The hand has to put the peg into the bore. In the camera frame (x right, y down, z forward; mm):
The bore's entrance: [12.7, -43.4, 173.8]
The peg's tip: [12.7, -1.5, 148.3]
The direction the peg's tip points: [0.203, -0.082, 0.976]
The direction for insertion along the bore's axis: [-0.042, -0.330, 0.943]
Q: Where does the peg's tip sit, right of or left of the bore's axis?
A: Left
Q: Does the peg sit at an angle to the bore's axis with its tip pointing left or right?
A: Right
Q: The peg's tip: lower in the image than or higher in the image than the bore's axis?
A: Lower
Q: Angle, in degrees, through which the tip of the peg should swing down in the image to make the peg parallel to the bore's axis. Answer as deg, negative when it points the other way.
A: -14.2
